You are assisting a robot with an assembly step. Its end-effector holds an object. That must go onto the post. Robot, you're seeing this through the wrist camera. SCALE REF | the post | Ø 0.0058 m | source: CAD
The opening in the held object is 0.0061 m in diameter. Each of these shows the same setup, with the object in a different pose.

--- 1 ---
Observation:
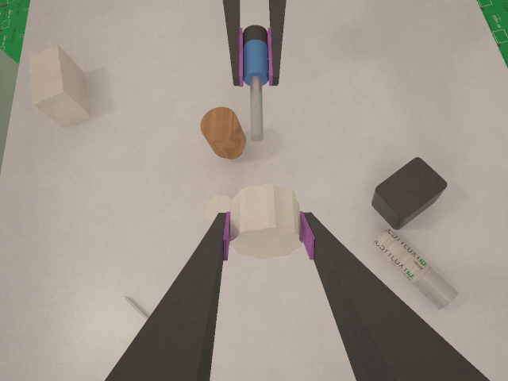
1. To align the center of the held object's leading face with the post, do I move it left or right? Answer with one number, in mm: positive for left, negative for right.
2.7
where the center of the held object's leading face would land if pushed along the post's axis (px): (263, 134)

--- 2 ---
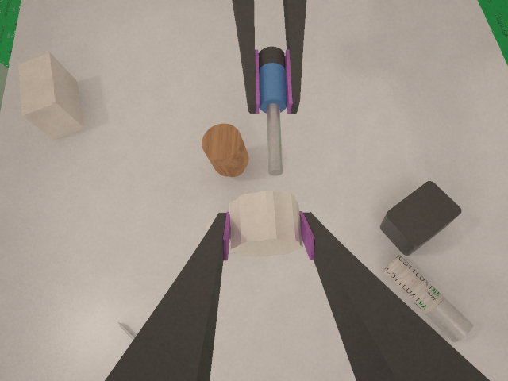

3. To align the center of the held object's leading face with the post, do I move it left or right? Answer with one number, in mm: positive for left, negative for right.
-5.1
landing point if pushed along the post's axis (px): (263, 177)
